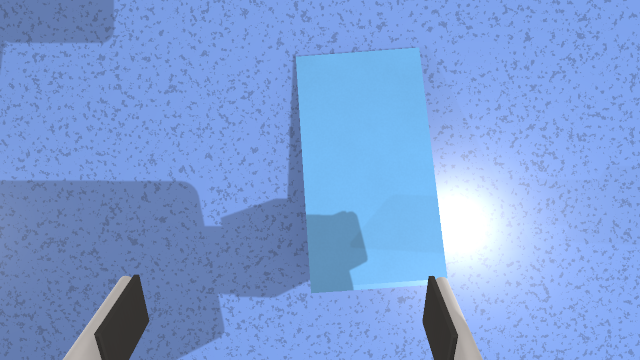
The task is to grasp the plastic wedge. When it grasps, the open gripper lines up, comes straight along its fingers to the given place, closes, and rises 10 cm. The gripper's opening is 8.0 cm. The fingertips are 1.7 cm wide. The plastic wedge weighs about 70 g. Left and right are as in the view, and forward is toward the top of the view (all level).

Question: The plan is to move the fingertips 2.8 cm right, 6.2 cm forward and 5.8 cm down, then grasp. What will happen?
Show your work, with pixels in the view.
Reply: Open fingertips: [266, 101] and [459, 102]
Their height above the table: 1.0 cm
Way in: clear.
The fingers overlap it by 0.5 cm from their tips.
Width at the pads: 5.2 cm
Once gripped, the pads press on it about 5° from head-on.
Weight: about 70 g
Center of mass: [368, 193]
The pads can hold that.
Answer: It's held firmly, and lifts cleanly.
